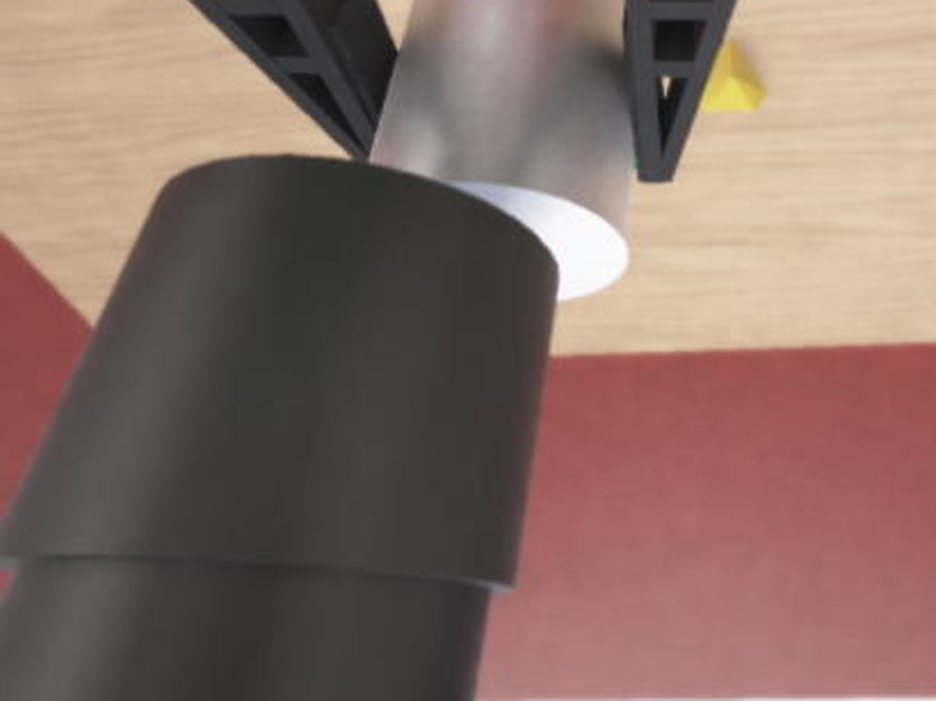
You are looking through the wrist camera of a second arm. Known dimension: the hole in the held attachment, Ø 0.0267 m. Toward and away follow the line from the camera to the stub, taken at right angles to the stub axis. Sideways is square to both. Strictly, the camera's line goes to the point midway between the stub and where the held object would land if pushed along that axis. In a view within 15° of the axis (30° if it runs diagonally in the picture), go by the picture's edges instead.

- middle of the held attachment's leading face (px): (374, 254)
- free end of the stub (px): (494, 251)
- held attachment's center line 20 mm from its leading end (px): (301, 507)
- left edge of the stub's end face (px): (351, 228)
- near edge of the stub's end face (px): (516, 187)
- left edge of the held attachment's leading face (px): (161, 216)
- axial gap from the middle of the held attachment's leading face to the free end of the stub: 4.1 mm
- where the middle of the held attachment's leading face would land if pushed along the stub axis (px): (385, 211)
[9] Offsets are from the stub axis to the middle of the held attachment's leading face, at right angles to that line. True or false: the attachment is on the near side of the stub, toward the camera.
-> True
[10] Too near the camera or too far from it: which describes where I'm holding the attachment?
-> Too near the camera.
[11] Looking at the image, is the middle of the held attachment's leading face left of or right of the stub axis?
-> left
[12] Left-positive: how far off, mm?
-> 10.0 mm
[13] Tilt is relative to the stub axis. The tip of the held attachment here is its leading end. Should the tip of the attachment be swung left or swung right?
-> It should be swung left.
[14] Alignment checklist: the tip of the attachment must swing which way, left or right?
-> left
